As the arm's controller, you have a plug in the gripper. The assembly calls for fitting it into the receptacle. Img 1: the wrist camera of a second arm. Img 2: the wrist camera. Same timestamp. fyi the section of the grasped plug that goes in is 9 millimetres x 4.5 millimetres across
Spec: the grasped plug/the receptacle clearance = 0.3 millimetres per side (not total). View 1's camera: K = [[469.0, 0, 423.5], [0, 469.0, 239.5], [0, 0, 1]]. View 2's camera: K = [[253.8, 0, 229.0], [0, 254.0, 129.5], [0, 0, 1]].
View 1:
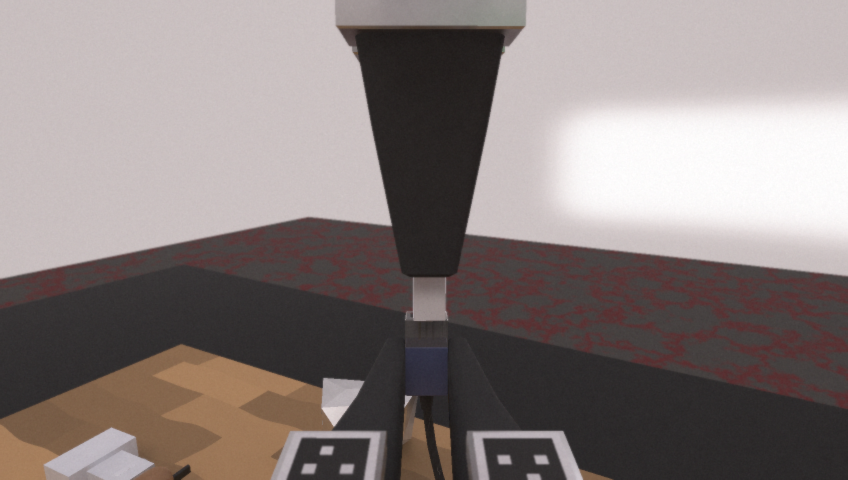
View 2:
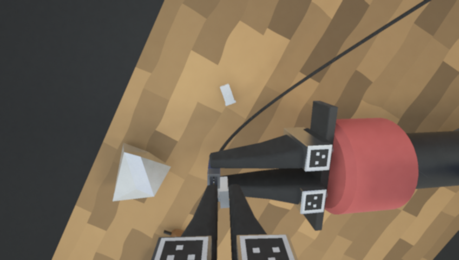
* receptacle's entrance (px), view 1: (426, 314)
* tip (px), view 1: (429, 318)
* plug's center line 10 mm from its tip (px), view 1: (429, 284)
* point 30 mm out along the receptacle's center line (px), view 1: (426, 214)
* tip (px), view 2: (224, 183)
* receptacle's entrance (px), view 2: (213, 183)
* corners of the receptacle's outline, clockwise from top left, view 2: (209, 176), (217, 176), (217, 190), (209, 190)
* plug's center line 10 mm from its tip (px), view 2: (224, 191)
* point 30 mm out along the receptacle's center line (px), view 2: (211, 211)
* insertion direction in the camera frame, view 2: [-0.03, -0.28, 0.96]
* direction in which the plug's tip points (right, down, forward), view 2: [-0.03, -0.28, 0.96]
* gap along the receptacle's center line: 1 mm
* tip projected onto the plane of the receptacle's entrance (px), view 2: (224, 182)
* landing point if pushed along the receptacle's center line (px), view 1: (429, 322)
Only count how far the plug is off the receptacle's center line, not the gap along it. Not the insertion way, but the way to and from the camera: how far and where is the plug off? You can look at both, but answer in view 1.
7 mm too close to the camera
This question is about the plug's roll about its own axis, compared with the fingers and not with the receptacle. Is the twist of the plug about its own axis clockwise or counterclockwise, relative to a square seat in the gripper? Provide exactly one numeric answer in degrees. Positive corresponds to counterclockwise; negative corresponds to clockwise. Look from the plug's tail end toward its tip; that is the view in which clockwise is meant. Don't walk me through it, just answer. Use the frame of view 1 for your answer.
+2.9
